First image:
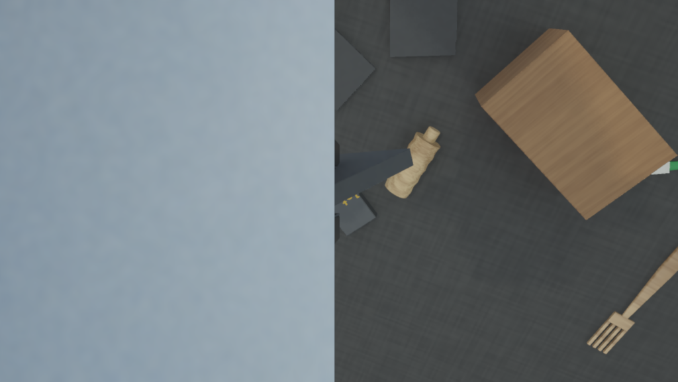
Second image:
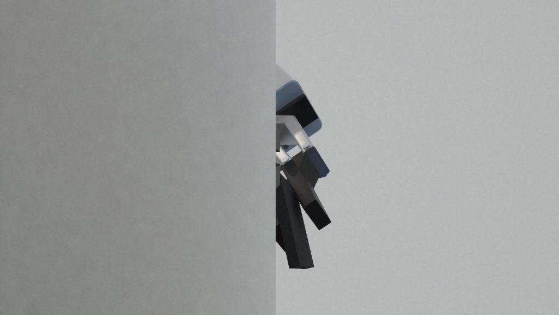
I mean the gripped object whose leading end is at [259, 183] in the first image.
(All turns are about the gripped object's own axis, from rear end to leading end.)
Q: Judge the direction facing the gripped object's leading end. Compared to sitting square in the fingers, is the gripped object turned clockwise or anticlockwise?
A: clockwise
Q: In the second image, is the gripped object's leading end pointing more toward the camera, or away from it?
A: toward
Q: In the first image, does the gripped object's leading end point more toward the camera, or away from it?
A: away
